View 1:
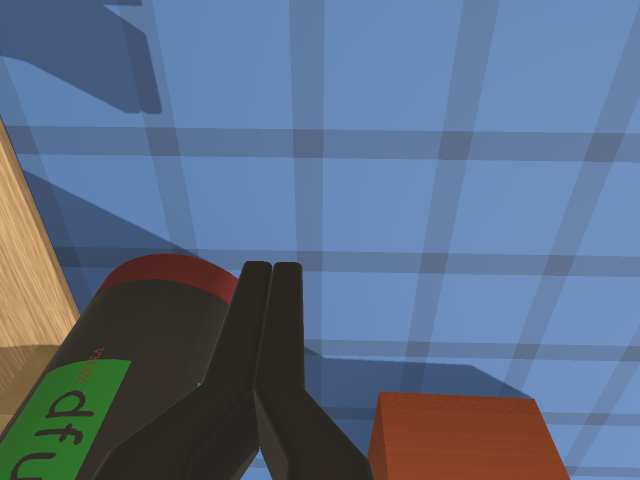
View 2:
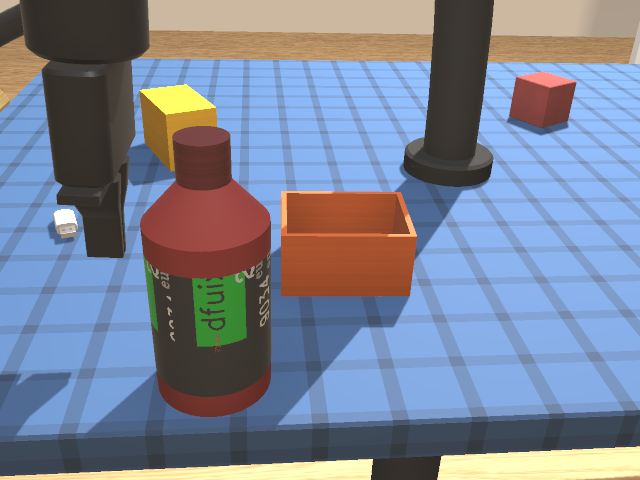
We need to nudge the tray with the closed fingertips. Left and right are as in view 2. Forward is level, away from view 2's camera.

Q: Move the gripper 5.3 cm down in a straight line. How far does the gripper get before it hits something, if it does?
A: All the way
